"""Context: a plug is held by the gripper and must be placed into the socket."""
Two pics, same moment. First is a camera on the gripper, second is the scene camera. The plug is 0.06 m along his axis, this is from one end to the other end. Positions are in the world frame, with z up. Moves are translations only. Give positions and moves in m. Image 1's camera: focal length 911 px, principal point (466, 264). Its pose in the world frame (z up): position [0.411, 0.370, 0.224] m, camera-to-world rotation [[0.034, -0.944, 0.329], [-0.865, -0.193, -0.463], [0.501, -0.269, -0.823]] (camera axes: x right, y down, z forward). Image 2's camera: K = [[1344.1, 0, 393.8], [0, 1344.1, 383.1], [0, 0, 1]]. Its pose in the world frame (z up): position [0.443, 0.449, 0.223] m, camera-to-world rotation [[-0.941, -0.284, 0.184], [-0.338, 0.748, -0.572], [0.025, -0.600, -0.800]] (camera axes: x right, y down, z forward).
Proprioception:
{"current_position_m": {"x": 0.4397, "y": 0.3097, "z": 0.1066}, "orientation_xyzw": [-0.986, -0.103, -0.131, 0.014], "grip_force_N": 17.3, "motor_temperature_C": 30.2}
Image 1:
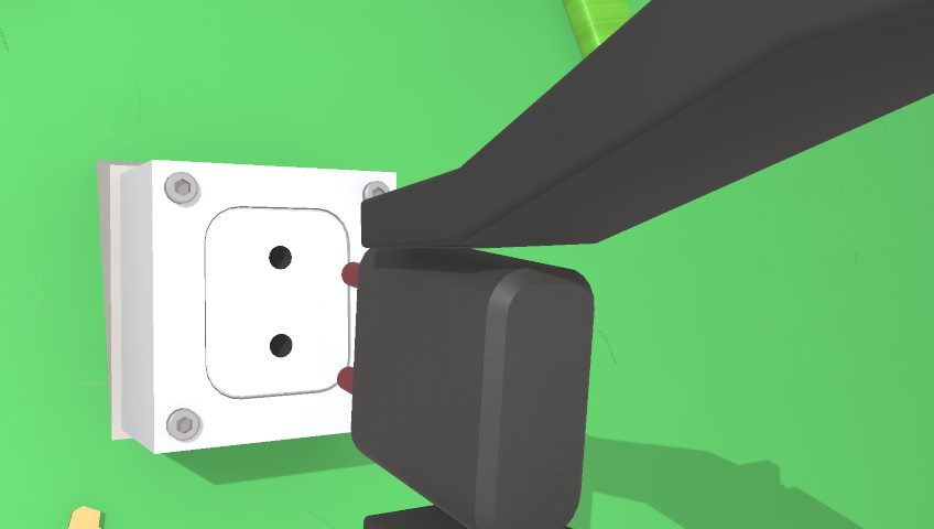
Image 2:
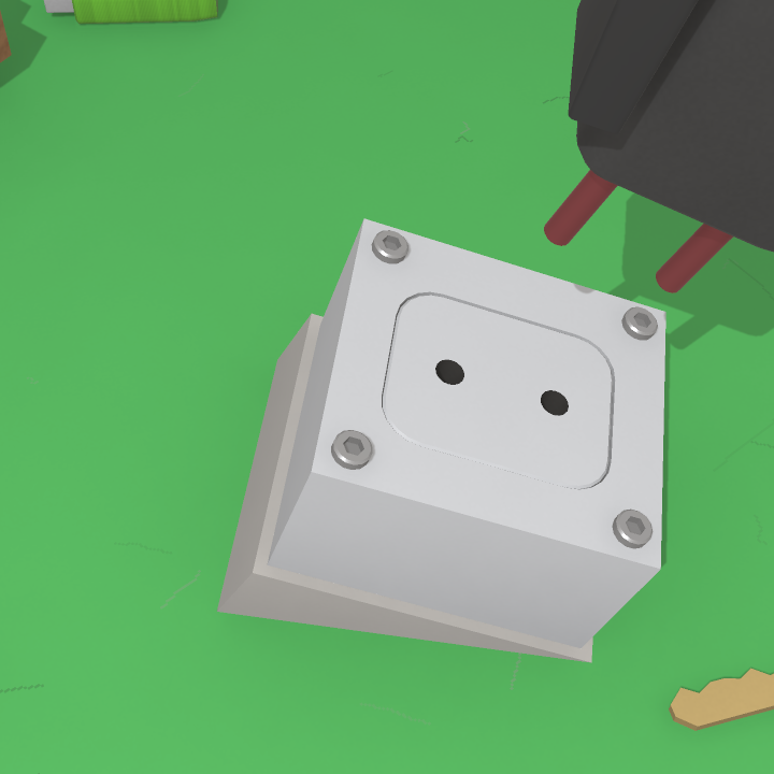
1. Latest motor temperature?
30.2 C
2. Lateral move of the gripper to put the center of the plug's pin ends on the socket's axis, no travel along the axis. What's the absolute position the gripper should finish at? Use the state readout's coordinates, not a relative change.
{"x": 0.4430, "y": 0.3096, "z": 0.1075}
